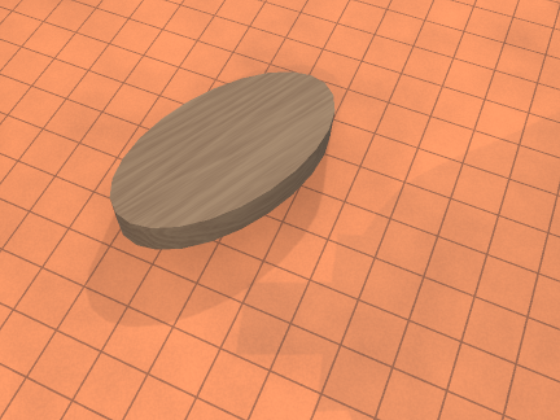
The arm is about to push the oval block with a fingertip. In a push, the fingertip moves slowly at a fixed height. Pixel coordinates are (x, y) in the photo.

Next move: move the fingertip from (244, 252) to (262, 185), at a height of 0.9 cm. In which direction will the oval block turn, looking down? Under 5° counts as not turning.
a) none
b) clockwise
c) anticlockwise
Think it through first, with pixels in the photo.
In the photo, it goes mostly up.
The center of mass is at (227, 156).
The push's line passes right of the center of mass.
Pushing up, right of the center of mass, turns it counterclockwise.
Answer: c
